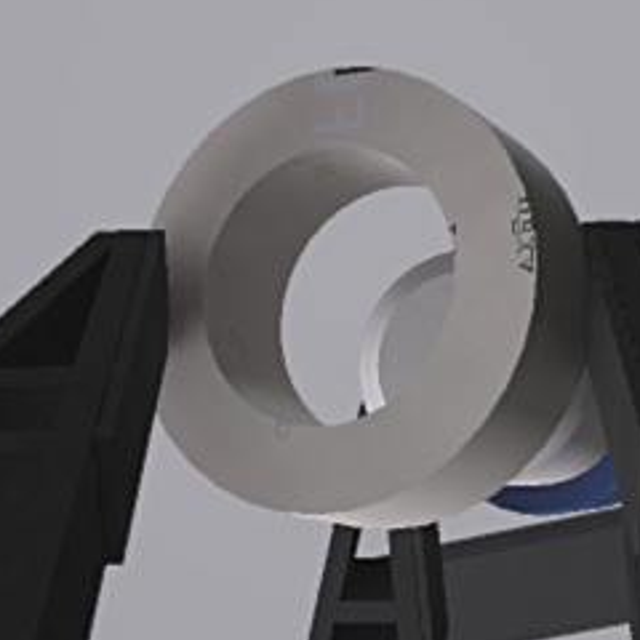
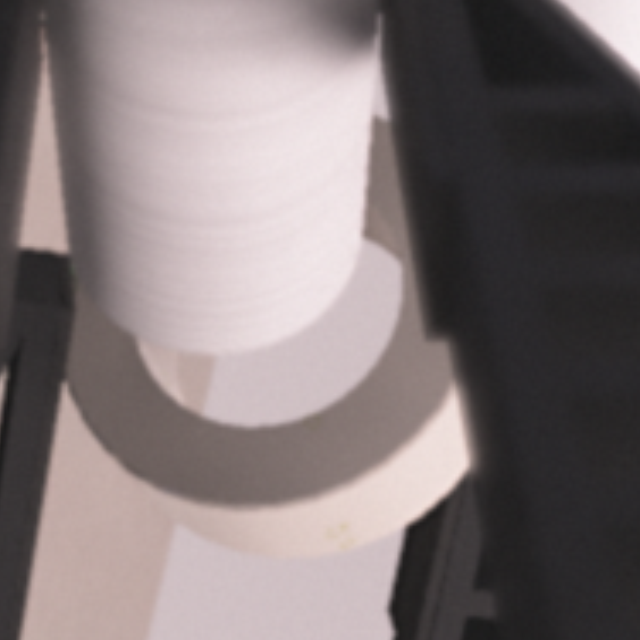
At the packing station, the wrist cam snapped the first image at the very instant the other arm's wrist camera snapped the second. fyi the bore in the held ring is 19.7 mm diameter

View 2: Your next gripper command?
Swing the held ring's rear end 15 degrees left and 7 degrees to the near side, pivoting on its leading end. Move the held ring 4 mm left and 3 mm to the near side. Then slide it straight on.
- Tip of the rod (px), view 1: [470, 364]
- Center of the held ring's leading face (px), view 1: [396, 314]
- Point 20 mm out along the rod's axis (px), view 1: [425, 346]
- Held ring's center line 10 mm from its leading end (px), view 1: [332, 287]
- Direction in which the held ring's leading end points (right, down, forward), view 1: [0.44, 0.26, 0.86]
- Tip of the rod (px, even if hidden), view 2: [214, 239]
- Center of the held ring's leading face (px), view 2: [265, 292]
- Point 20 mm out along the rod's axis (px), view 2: [216, 384]
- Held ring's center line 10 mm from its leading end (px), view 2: [299, 344]
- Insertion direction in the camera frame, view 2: [0.00, -0.65, -0.76]
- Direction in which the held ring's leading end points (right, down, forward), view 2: [-0.26, -0.53, -0.80]
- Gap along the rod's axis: 12 mm
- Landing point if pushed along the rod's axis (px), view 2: [267, 199]
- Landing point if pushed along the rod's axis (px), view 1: [425, 327]
